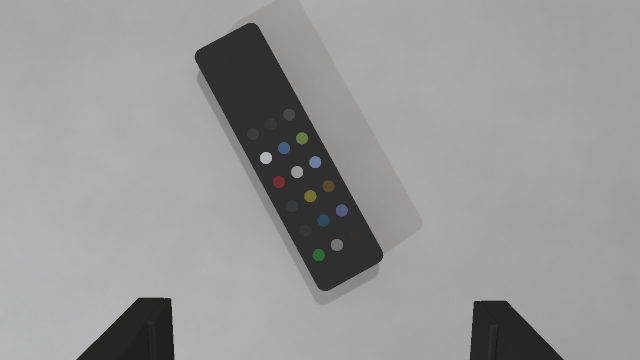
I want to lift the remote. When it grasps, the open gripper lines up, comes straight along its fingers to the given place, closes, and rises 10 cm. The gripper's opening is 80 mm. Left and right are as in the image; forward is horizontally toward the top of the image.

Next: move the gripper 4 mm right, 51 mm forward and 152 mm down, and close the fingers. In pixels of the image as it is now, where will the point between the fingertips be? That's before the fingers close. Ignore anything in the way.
[329, 183]

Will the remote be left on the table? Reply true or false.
true

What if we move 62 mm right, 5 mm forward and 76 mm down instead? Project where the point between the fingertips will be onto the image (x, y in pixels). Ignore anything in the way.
[468, 280]

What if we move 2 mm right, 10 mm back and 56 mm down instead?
[326, 327]

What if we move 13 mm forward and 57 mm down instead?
[322, 266]

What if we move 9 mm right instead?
[356, 335]
